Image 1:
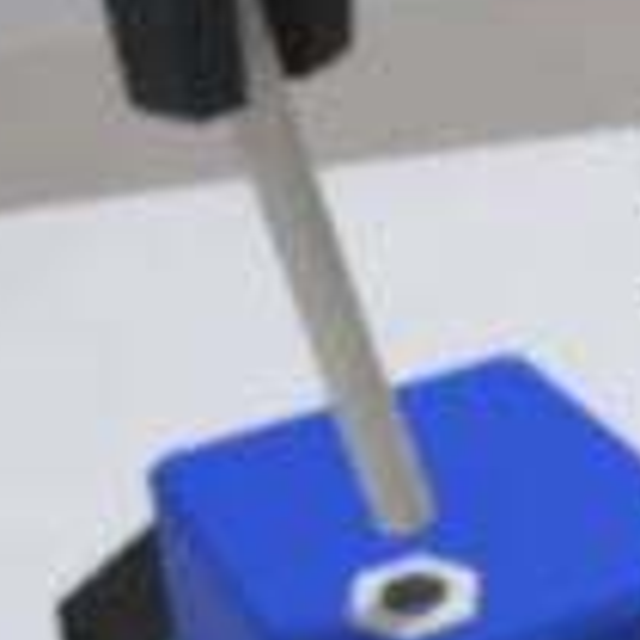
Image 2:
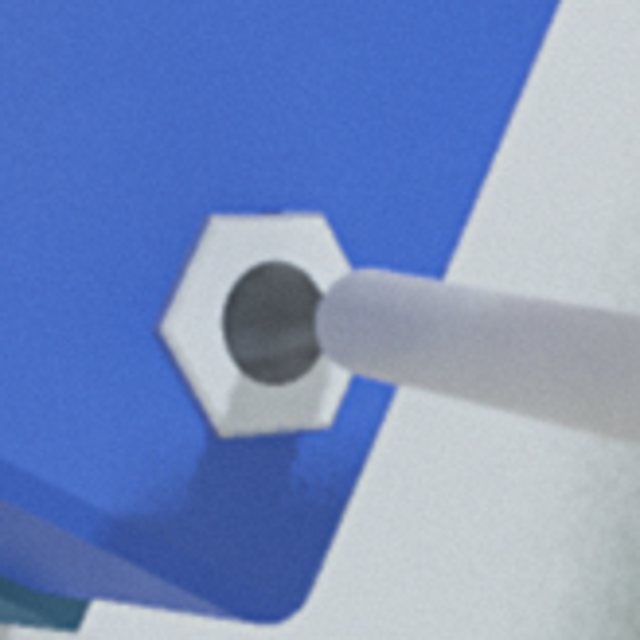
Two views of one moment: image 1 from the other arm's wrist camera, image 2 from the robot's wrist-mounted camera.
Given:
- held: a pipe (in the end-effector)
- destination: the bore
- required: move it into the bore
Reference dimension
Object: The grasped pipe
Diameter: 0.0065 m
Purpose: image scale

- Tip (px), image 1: (406, 519)
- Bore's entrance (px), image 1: (413, 593)
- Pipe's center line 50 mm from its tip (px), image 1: (251, 85)
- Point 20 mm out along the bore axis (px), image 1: (394, 435)
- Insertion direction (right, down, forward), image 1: [0.02, 0.90, 0.43]
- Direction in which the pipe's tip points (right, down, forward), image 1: [0.25, 0.89, 0.39]
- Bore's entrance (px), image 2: (276, 323)
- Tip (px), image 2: (365, 321)
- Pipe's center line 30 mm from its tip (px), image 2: (592, 370)
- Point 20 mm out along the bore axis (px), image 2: (467, 323)
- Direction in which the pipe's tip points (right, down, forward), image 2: [-0.54, -0.07, 0.84]
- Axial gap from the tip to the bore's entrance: 9.6 mm
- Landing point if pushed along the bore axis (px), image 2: (278, 321)
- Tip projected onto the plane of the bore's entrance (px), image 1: (415, 593)

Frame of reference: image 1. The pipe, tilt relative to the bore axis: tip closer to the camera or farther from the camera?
Closer

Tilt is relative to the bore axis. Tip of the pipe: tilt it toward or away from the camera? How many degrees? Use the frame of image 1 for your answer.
Away, 5°

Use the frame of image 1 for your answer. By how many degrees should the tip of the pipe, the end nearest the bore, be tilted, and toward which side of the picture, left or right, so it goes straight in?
12° to the left

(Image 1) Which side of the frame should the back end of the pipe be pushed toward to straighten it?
Right
